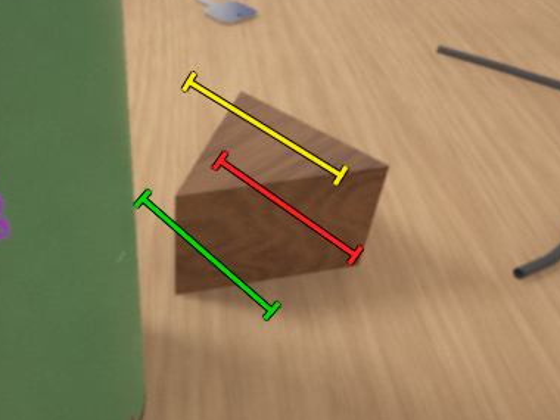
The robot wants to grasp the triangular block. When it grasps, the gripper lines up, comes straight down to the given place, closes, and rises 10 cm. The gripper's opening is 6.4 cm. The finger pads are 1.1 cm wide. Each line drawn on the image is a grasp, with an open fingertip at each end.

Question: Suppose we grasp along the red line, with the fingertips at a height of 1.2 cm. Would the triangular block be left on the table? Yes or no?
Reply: No
